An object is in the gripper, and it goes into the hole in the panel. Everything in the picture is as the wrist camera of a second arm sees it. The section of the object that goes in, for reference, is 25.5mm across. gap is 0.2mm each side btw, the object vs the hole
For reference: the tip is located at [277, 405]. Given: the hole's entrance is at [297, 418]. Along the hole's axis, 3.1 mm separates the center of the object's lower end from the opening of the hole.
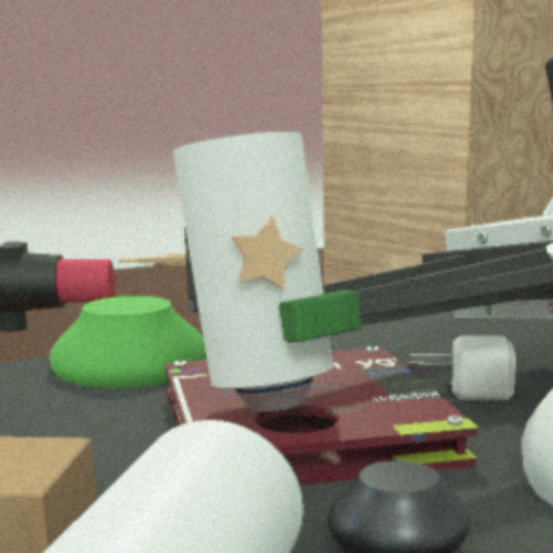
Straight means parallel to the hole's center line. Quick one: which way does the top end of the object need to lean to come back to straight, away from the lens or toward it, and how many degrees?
Toward the lens, 8.6°

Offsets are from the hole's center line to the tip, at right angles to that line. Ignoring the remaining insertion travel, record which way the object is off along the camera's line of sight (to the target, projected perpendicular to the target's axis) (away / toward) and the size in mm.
Away, 5 mm

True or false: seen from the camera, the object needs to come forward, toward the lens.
True

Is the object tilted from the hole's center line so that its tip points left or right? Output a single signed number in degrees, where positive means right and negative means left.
7.1

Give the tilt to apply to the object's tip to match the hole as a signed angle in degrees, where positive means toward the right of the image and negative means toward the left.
-7.1°

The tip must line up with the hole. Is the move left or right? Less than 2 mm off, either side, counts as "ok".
Right

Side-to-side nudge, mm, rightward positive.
7 mm

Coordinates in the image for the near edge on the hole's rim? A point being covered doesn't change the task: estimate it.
[298, 432]

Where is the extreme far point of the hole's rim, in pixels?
[296, 406]

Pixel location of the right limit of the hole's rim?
[336, 417]

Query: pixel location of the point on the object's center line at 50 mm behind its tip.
[254, 253]

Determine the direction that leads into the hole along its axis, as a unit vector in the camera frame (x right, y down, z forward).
[0.01, 0.95, 0.32]

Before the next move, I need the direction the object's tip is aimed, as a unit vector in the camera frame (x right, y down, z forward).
[0.14, 0.97, 0.18]

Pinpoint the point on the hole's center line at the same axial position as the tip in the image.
[297, 409]

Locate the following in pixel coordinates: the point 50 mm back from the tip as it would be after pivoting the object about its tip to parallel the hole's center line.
[273, 254]
